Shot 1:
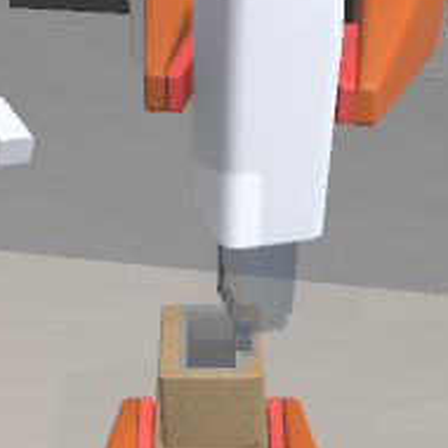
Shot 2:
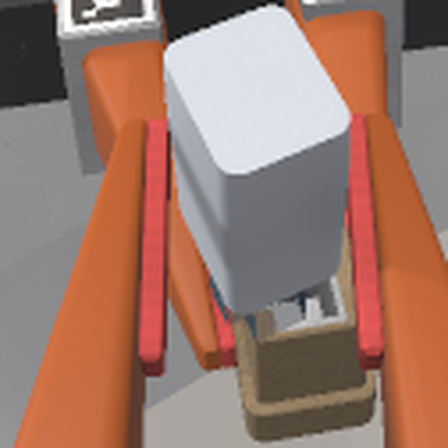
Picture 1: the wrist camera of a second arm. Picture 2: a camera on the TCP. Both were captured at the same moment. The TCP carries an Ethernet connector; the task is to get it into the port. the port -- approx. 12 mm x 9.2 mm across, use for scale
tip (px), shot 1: [250, 310]
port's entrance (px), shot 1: [210, 337]
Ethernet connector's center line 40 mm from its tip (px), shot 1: [264, 22]
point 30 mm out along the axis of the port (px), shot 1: [210, 155]
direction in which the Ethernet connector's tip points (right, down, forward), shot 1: [-0.01, 0.80, 0.60]
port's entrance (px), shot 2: [301, 278]
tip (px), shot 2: [260, 290]
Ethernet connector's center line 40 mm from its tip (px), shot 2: [256, 117]
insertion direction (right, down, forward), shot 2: [0.02, 0.72, 0.70]
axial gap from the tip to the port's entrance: 3.0 mm
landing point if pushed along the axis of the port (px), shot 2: [260, 303]
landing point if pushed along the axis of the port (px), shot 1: [249, 325]

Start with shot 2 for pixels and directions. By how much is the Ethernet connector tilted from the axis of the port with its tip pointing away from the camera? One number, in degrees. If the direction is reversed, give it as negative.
8

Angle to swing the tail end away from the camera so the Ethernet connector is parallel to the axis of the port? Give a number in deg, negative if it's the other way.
8

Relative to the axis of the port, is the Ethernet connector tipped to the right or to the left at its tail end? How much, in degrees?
right, 1 degree

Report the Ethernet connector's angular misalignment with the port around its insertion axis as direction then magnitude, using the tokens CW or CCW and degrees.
CCW 15

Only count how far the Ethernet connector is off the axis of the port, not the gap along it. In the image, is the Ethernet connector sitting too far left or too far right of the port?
Left

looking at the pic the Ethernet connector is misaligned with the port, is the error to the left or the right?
to the left

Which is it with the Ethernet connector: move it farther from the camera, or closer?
Move it farther from the camera, 3.6 mm.
